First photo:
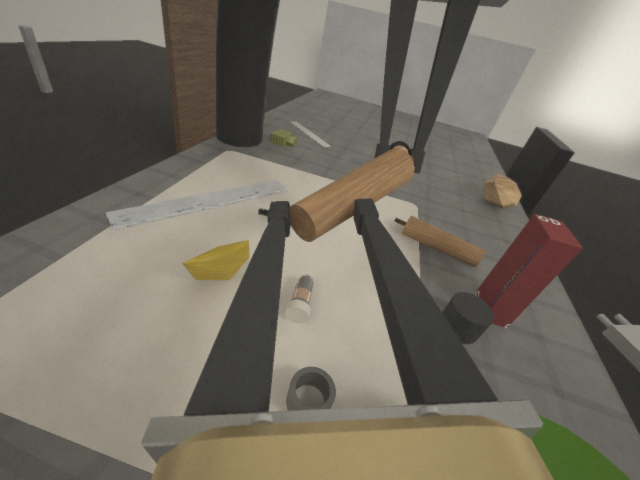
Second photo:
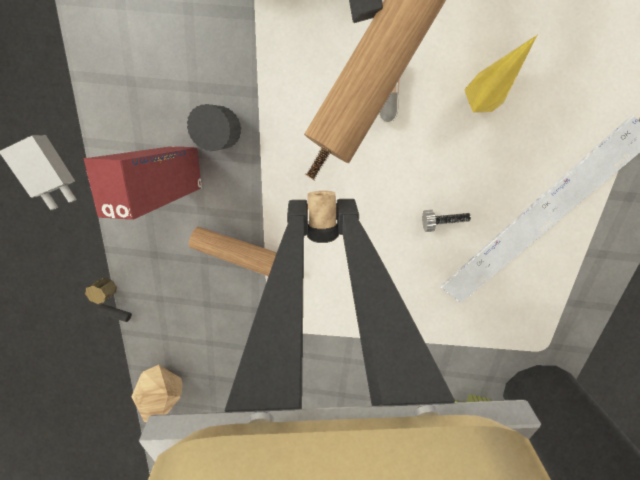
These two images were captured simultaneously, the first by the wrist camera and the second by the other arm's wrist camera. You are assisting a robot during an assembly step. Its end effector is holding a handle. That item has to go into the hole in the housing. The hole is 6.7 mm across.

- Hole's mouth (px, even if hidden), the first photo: [399, 162]
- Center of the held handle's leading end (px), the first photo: [410, 159]
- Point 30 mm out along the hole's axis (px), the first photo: [401, 179]
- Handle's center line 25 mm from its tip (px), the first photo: [389, 171]
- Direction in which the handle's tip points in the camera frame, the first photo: [0.71, -0.47, 0.53]
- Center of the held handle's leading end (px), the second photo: [309, 177]
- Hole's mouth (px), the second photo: [321, 193]
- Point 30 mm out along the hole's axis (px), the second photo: [319, 129]
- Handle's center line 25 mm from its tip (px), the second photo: [338, 129]
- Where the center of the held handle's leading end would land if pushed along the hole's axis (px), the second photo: [310, 197]
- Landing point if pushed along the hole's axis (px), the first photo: [409, 154]
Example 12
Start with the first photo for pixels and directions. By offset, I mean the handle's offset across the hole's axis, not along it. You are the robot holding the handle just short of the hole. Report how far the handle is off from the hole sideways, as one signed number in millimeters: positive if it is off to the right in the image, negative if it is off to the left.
+7.3 mm
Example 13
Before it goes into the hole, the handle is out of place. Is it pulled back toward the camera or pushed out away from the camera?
Pulled back
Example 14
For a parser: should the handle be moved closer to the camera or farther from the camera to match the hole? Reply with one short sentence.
It should be moved farther from the camera.
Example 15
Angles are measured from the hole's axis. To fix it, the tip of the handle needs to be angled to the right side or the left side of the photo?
It needs to be angled to the left side.
